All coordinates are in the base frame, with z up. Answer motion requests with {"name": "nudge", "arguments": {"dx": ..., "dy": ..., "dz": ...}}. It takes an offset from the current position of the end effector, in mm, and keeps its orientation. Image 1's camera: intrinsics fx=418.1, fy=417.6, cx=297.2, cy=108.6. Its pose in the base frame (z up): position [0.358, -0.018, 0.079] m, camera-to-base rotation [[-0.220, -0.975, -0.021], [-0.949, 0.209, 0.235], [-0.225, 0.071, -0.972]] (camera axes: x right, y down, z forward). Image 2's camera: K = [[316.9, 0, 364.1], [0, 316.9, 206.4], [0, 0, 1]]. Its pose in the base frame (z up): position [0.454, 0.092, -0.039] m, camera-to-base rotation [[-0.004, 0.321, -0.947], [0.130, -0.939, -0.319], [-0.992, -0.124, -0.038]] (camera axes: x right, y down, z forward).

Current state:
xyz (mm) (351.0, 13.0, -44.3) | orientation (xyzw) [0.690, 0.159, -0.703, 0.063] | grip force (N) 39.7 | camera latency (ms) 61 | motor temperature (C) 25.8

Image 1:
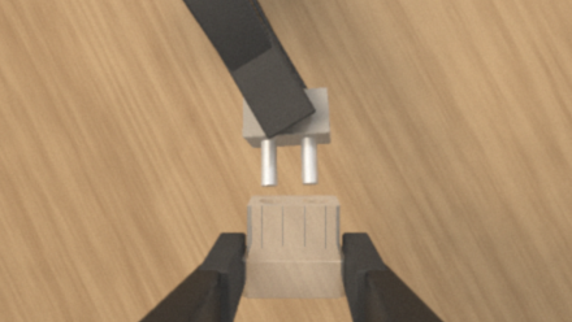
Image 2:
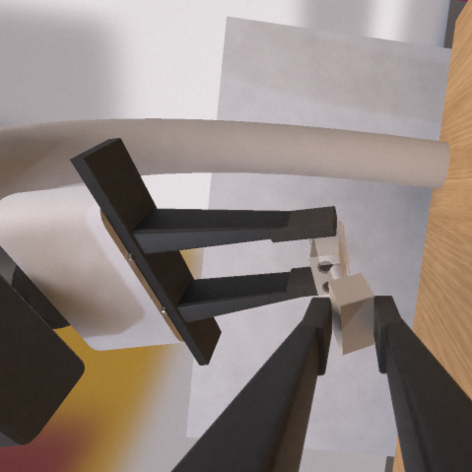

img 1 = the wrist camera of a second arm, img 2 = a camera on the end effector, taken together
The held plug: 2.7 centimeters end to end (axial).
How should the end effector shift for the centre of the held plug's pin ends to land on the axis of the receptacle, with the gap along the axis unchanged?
{"name": "nudge", "arguments": {"dx": -0.2, "dy": -2.1, "dz": 3.5}}
